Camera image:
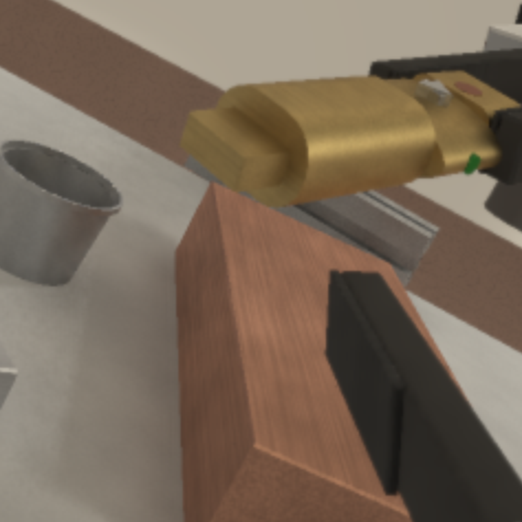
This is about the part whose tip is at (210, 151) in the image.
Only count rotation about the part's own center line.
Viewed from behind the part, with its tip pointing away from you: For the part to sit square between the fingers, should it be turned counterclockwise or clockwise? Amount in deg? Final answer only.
8.2 degrees clockwise
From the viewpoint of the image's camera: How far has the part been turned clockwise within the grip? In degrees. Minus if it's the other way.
8.2
